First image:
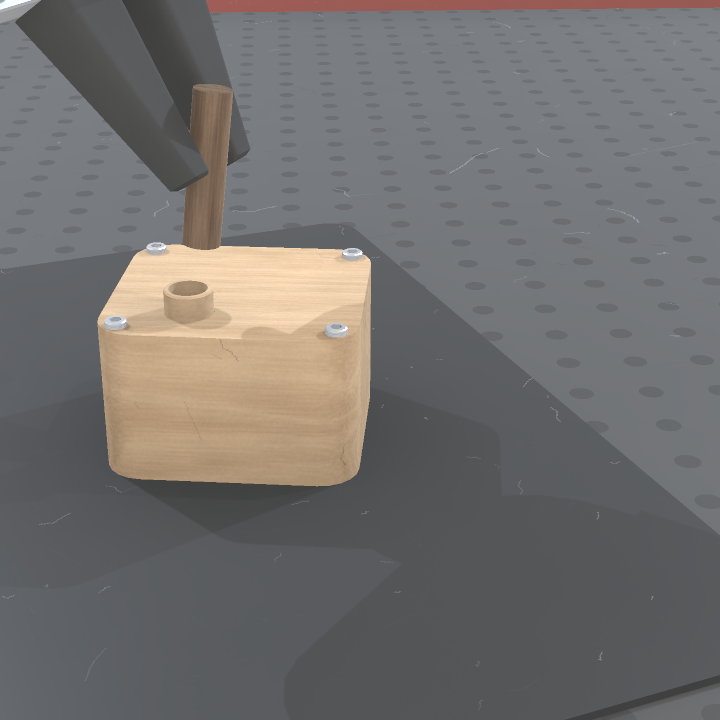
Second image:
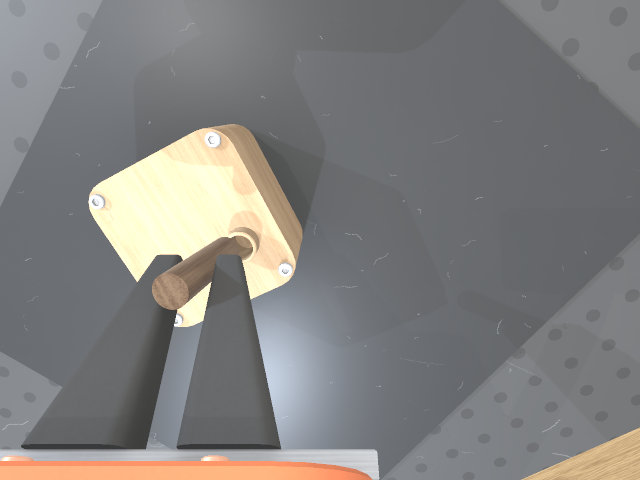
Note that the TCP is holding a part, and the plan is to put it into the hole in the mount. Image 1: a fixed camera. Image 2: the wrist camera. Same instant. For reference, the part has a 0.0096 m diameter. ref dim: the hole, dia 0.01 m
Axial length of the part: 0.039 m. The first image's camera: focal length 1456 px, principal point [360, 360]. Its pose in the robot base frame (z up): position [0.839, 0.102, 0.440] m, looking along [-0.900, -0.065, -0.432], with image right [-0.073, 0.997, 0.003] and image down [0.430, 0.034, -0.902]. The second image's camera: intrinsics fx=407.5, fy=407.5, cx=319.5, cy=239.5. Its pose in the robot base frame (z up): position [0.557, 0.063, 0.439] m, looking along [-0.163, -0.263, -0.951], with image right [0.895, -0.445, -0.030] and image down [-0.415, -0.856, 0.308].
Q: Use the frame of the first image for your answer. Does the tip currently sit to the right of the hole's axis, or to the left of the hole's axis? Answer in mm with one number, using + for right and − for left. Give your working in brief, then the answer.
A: Tip at [201, 243], hole at [188, 288]
Gap along the axis ≈ 12.1 mm
Pushed straight in, it lands at [203, 288]
Its miss has a component of 15.2 px right
Scale that way ≈ 3.99 px/mm
Offset = 15.2 / 3.99 = 3.8 mm
So: 3.8
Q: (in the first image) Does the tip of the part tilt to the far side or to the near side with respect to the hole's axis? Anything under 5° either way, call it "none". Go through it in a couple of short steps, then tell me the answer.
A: If it were straight, the part would be seen about 69° from end-on
It's seen about 71° from end-on
Its rear end leans 71 - 69 = 2° to the far side, so its tip points to the near side
So: none
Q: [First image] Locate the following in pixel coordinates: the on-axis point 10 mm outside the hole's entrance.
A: [186, 251]
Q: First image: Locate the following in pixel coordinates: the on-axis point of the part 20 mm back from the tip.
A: [207, 165]
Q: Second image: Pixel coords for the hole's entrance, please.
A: [239, 248]
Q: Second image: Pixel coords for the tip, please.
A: [225, 250]
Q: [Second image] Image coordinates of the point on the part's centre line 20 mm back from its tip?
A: [201, 268]
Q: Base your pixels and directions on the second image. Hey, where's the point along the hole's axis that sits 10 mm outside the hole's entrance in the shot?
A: [233, 257]
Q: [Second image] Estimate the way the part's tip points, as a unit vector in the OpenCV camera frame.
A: [0.13, -0.24, 0.96]
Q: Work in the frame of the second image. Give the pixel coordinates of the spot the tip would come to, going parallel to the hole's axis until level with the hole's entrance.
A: [233, 239]
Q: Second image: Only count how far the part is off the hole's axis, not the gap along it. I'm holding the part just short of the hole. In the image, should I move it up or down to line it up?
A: down
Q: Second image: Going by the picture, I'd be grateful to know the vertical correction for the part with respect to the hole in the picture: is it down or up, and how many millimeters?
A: Down, 3.4 mm
